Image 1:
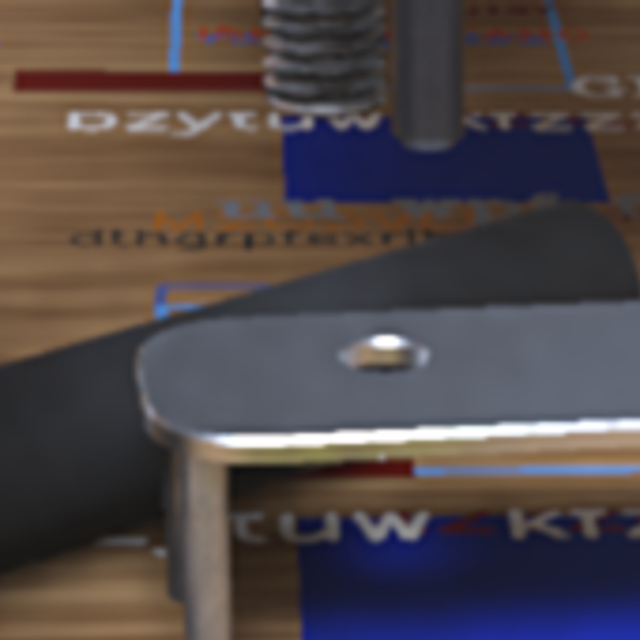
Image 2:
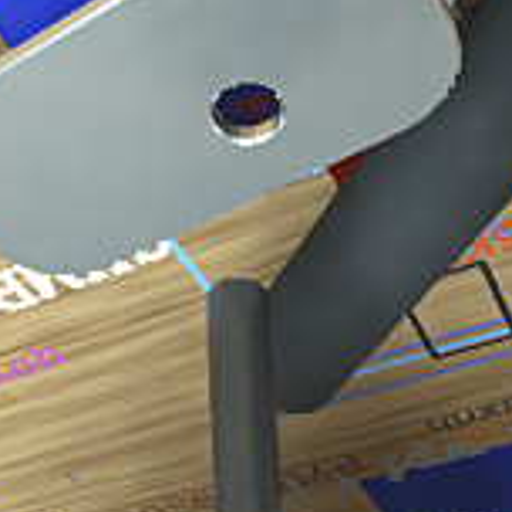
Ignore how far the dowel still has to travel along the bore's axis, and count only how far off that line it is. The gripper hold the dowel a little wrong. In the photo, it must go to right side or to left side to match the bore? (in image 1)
Left side
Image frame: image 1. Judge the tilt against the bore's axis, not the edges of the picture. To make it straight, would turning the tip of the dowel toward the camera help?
No
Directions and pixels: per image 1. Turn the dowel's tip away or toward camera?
away
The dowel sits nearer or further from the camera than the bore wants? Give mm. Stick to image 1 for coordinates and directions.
Further, 7 mm.
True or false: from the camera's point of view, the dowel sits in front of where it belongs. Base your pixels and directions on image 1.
False
